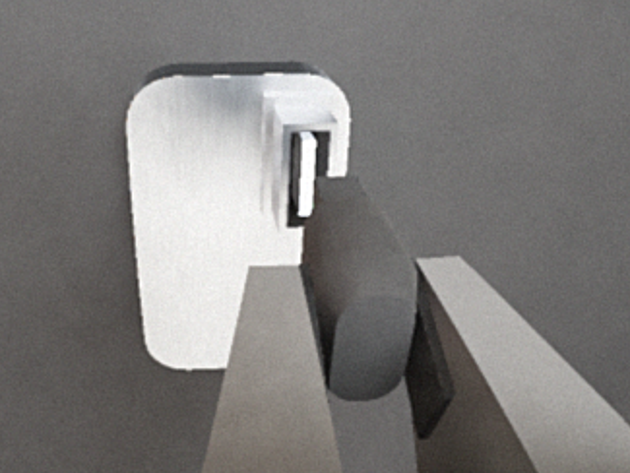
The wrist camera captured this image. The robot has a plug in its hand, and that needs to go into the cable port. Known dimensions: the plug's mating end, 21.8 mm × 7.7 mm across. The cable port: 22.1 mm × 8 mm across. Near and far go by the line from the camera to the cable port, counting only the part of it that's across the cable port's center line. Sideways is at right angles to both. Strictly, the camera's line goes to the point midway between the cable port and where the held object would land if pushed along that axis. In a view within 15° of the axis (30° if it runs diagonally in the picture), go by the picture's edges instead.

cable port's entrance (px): (308, 180)
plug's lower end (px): (330, 232)
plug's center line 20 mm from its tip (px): (352, 295)
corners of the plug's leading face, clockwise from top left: (312, 175), (357, 174), (346, 282), (305, 283)
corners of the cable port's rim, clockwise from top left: (291, 132), (329, 131), (322, 225), (287, 227)
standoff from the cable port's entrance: 20.9 mm
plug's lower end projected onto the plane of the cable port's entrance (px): (307, 180)
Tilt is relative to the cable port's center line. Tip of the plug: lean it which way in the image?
Left
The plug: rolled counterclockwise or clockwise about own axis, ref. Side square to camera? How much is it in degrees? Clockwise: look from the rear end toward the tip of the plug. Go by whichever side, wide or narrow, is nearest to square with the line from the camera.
clockwise, 21°
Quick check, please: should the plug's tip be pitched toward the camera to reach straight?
Yes
